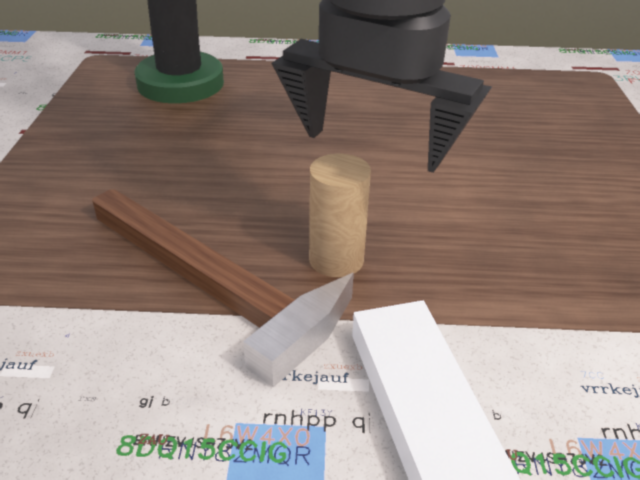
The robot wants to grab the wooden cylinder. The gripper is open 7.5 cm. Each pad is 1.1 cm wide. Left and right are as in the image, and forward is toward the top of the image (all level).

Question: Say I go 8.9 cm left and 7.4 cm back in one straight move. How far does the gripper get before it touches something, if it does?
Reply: All the way
